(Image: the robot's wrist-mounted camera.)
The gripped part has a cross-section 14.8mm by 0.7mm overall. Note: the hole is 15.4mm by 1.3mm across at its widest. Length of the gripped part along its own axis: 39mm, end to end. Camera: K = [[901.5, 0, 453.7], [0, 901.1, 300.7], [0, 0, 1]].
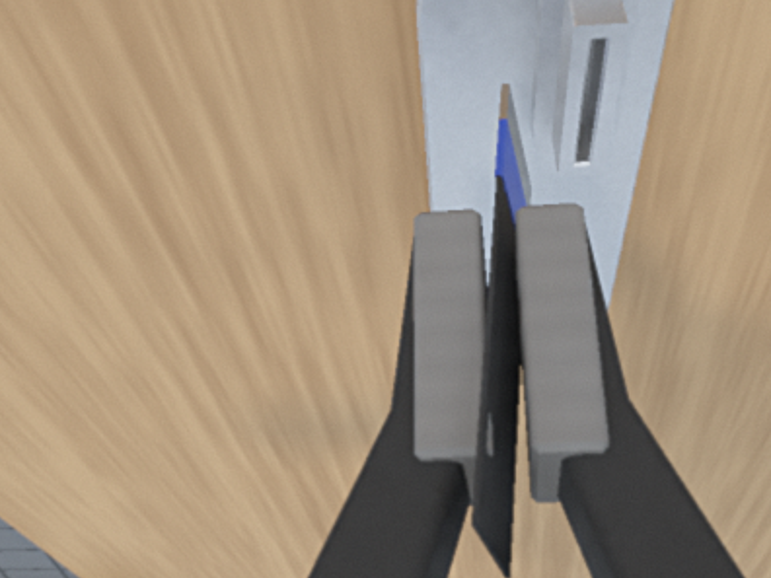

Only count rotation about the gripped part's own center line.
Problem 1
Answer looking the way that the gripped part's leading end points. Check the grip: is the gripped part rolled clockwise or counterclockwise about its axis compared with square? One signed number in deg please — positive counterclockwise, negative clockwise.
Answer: 7
